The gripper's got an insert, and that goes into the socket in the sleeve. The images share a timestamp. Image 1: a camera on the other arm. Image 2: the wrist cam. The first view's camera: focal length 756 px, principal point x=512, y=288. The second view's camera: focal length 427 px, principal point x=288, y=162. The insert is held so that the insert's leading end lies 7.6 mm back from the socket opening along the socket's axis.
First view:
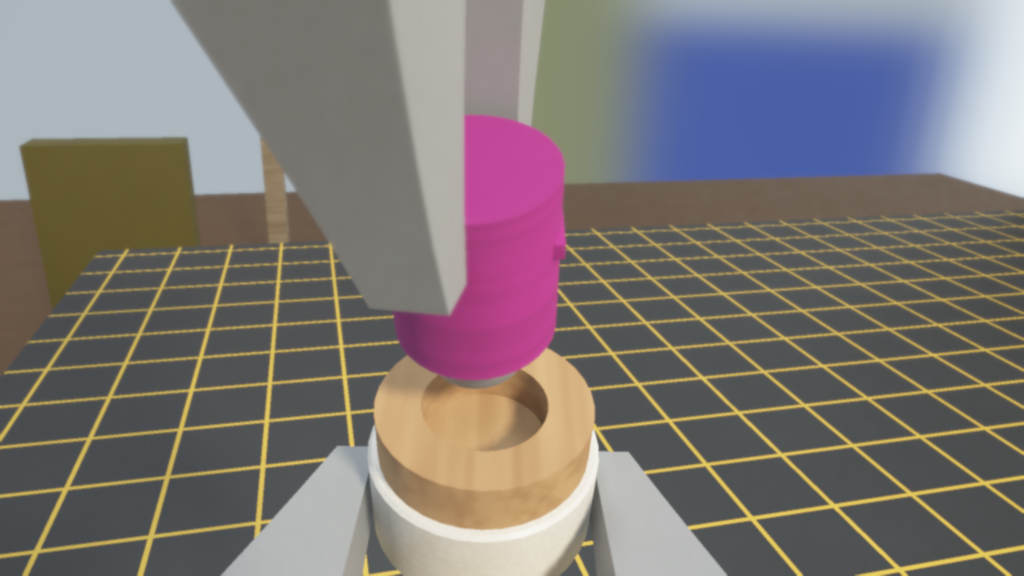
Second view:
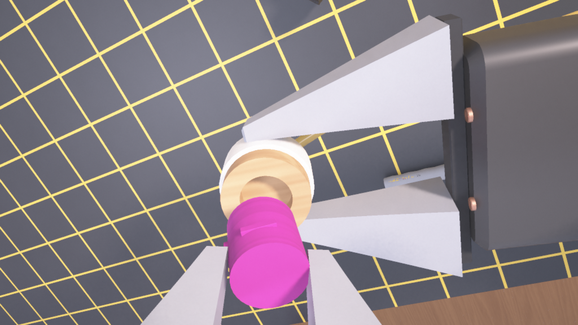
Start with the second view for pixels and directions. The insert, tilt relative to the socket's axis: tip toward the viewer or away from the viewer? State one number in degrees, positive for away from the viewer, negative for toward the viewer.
0
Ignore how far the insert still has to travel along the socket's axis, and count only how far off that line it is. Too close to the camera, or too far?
Too far.
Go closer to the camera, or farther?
Closer.
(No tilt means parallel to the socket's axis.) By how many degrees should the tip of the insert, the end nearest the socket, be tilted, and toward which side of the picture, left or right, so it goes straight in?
8° to the right
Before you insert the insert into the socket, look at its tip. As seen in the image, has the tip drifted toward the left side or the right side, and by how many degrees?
The left side, 8 degrees
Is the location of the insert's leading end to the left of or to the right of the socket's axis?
Left
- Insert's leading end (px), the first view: x=477, y=352
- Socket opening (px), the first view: x=485, y=403
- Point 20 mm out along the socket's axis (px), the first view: x=488, y=294
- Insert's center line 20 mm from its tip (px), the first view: x=472, y=248
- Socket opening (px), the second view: x=266, y=199
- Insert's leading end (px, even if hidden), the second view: x=259, y=215
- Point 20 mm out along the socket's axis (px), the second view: x=264, y=230
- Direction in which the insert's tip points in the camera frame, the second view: [-0.16, -0.41, 0.90]
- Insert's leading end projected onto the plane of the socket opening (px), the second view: x=260, y=204
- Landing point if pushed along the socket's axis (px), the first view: x=476, y=390
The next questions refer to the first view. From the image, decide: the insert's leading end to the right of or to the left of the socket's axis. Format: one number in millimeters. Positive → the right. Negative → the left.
-1.3
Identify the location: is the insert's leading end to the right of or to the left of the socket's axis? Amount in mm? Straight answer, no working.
1.3 mm left
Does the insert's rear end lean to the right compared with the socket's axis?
No
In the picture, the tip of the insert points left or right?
right
